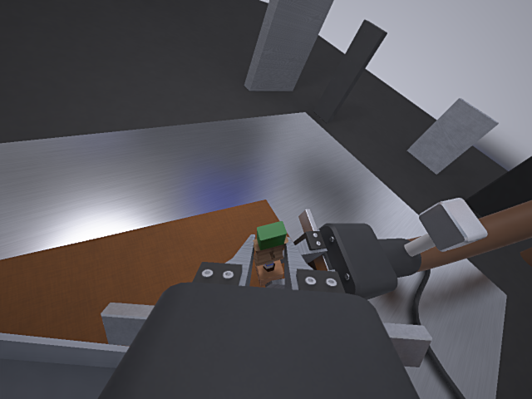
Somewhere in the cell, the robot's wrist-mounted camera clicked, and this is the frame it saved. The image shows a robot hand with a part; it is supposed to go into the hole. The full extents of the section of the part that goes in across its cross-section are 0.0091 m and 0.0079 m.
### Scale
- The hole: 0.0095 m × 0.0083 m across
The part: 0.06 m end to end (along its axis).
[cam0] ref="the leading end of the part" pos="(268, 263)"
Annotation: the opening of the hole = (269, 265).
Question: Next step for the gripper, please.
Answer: Shift the part 1.1 mm to the right and 0.8 mm toward the viewer. Then slide it straight in.
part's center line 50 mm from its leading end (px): (270, 237)
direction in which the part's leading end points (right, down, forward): [-0.04, 0.51, 0.86]
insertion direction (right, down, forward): [-0.04, 0.51, 0.86]
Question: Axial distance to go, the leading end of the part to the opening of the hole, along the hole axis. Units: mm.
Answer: Hard to tell at this size: about 0 to 17 mm. A closer look would settle it.
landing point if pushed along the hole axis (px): (267, 264)
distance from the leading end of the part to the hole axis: 1.4 mm
